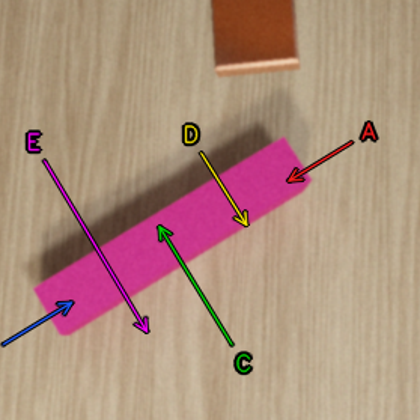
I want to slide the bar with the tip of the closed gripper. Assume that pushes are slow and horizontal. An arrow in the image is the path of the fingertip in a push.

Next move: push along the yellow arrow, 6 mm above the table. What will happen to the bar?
It slides, and turns clockwise by about 25° (seen from above).
